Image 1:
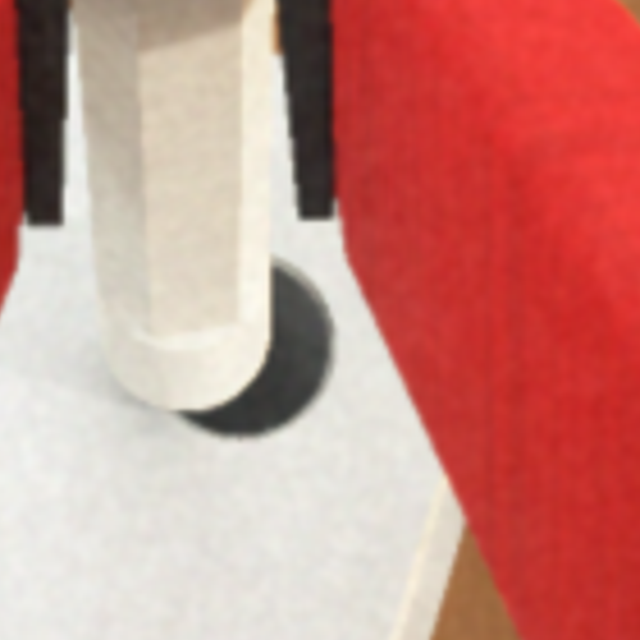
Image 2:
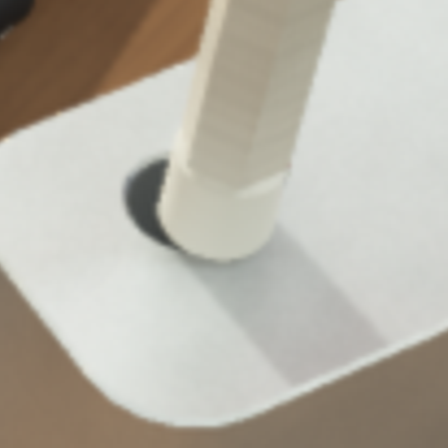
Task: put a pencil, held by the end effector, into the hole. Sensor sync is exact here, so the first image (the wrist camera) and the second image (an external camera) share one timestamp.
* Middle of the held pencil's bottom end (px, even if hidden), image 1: [184, 333]
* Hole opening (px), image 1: [238, 342]
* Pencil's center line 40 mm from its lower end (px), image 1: [174, 29]
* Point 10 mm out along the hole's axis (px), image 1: [238, 280]
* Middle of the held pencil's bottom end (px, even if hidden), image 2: [214, 221]
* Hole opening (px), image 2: [188, 200]
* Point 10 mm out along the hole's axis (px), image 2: [207, 130]
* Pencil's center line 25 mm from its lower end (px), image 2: [261, 45]
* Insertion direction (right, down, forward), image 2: [-0.01, 0.58, 0.81]
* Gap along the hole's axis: 0 mm
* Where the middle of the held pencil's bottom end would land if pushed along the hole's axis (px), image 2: [214, 222]
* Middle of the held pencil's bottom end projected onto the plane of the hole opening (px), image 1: [184, 335]

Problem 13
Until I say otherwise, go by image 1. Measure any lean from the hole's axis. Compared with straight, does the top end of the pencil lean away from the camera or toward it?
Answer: away

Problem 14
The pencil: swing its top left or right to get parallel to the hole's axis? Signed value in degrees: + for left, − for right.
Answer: 0

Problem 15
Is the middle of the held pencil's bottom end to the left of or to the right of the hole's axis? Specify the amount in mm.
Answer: Left, 3 mm

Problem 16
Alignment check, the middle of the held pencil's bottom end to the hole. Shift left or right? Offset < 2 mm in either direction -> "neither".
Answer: Right
